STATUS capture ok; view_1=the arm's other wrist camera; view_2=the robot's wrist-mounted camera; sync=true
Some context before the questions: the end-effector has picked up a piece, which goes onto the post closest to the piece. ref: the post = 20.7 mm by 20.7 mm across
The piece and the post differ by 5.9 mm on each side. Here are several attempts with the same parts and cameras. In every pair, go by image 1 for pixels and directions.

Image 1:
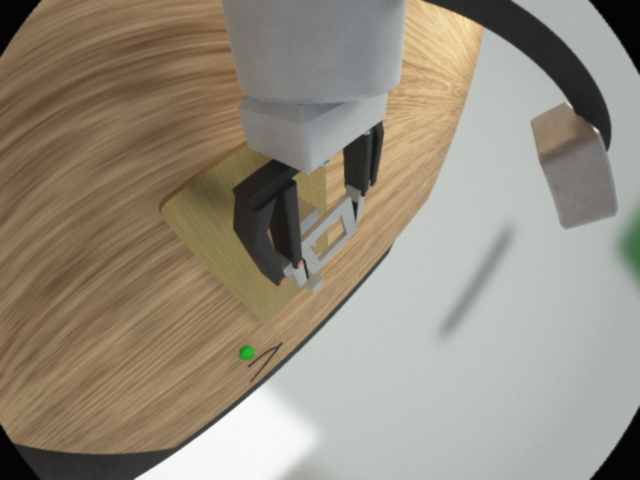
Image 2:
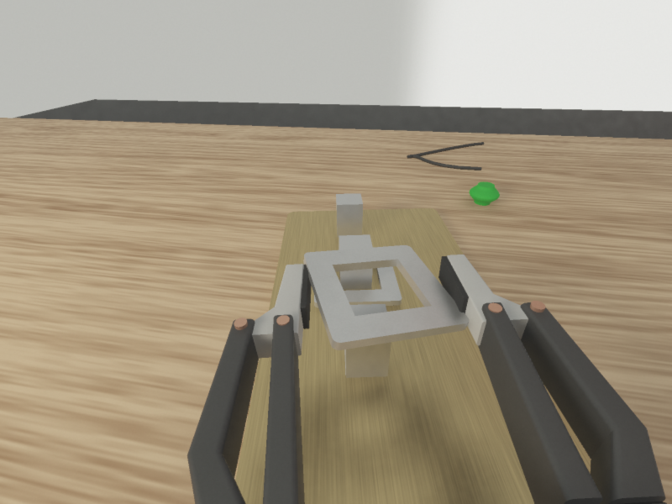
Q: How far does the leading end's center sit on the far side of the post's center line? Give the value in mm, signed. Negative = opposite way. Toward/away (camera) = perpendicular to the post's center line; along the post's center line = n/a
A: -5
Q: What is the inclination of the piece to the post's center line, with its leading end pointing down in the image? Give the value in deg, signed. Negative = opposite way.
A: -5.5
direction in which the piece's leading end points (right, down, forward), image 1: [-0.67, -0.59, 0.45]
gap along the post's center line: 21 mm

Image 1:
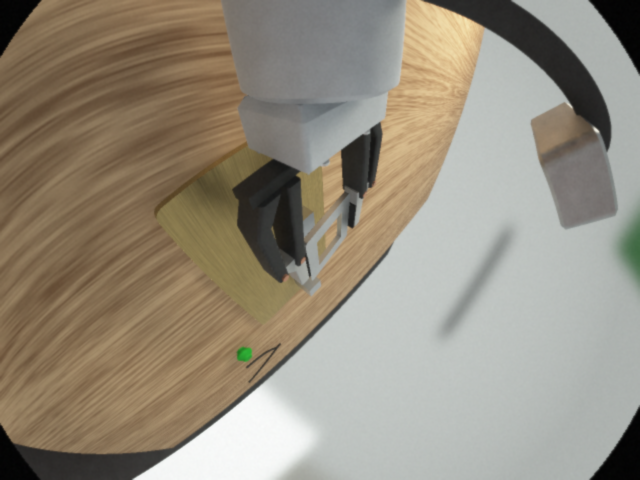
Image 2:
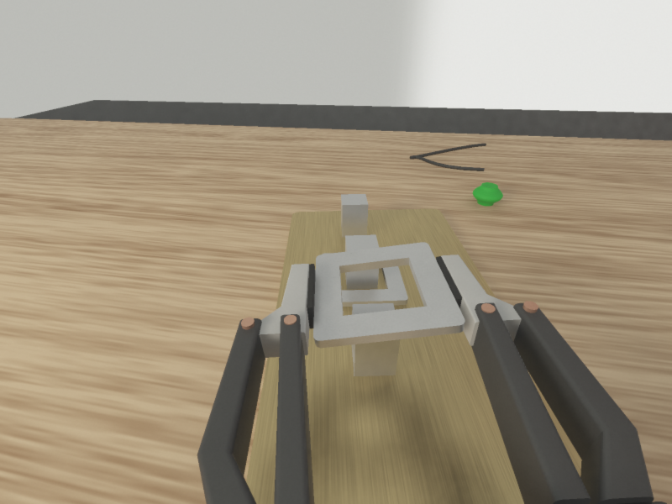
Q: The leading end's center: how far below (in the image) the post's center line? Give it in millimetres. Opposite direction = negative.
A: -3
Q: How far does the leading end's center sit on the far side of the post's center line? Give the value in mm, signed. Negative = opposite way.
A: -5
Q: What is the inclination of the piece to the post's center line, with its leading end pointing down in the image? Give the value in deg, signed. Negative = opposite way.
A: +6.0
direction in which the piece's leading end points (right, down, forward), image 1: [-0.82, -0.45, 0.37]
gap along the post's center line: 21 mm
